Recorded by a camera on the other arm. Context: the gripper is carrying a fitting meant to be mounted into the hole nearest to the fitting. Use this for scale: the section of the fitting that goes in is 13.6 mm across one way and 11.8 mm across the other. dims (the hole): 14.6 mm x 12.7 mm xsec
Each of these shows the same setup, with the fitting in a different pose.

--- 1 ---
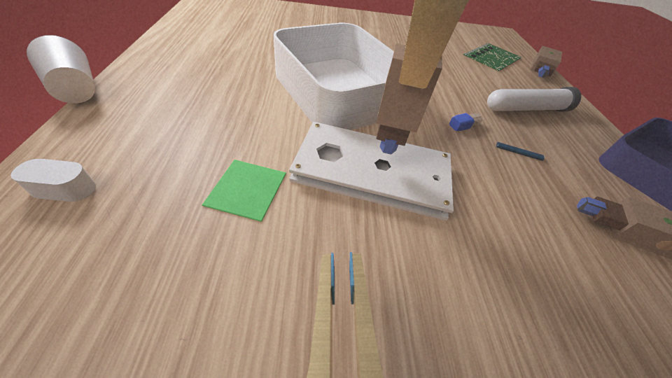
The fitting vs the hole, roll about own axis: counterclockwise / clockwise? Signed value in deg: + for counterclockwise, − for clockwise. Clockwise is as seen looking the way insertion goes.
0

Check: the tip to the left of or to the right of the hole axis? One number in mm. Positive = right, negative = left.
0.0

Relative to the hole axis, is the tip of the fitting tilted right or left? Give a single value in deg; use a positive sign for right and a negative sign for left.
0

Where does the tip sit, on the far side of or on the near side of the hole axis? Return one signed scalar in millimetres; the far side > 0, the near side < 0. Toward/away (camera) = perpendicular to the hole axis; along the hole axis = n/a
0.0

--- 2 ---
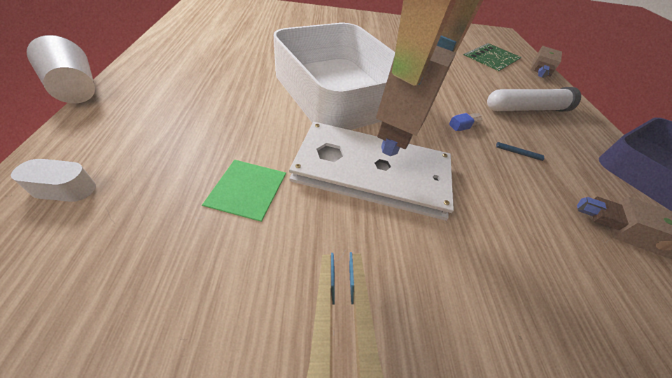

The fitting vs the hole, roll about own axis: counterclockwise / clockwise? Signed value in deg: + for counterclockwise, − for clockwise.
-15

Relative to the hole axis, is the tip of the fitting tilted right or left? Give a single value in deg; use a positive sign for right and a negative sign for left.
-2

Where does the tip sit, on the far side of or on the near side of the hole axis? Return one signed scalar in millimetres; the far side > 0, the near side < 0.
-10.4
